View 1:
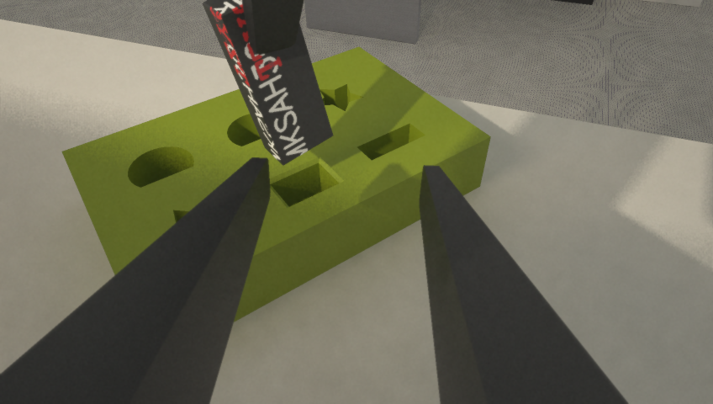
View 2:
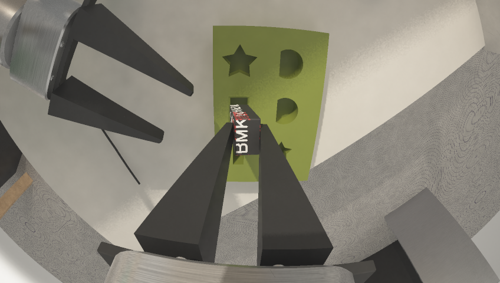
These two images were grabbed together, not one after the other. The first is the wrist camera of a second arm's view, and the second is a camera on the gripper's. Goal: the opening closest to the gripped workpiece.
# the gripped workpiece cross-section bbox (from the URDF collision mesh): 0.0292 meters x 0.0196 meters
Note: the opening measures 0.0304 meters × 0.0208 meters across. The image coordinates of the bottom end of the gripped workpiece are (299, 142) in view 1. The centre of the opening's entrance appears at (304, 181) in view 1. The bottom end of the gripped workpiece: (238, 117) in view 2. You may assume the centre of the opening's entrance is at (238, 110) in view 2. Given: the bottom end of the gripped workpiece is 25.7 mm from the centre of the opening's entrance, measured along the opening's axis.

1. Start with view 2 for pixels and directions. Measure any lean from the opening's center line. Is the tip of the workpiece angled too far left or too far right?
Too far left
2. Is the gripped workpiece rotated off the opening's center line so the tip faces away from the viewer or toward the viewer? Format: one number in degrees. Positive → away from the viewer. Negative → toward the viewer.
9
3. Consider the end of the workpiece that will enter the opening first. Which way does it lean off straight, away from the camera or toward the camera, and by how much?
Away from the camera, 9°
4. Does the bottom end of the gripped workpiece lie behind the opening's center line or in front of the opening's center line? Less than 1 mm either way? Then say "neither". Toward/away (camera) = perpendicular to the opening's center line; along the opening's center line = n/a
neither
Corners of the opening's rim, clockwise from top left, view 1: (269, 181), (318, 159), (339, 180), (288, 204)
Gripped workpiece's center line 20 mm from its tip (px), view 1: (286, 109)
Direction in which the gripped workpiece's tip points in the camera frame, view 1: [0.20, 0.69, 0.70]
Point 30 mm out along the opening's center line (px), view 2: (238, 119)
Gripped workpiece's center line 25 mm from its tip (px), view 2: (241, 122)
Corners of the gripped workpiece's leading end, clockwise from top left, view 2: (230, 105), (247, 105), (246, 129), (230, 130)
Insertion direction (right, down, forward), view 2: [-0.05, -0.45, 0.89]
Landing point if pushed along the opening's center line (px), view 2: (238, 110)
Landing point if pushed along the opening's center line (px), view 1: (303, 181)
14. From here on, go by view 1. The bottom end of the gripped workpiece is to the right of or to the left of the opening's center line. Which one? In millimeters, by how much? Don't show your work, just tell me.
Left, 0.3 mm
